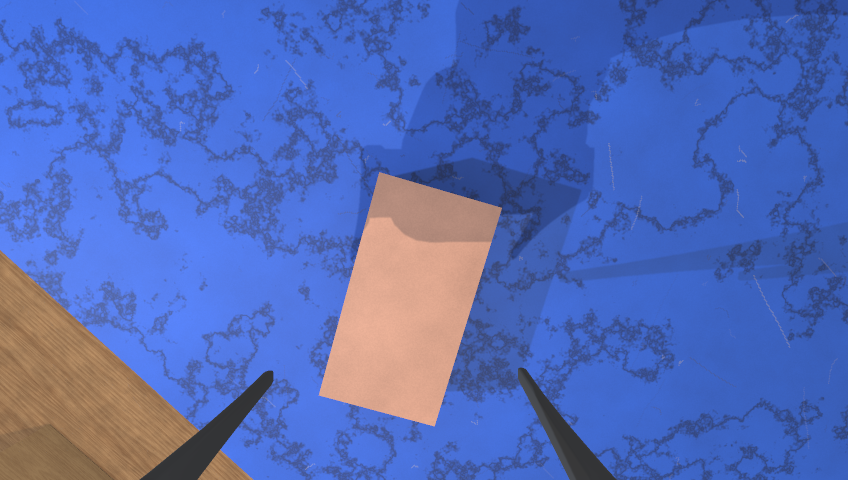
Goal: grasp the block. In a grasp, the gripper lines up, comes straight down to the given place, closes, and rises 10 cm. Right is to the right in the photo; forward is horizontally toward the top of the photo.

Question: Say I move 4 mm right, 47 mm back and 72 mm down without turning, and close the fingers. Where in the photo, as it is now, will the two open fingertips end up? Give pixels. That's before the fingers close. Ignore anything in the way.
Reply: (336, 393) and (488, 391)

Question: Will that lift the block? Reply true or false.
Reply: false
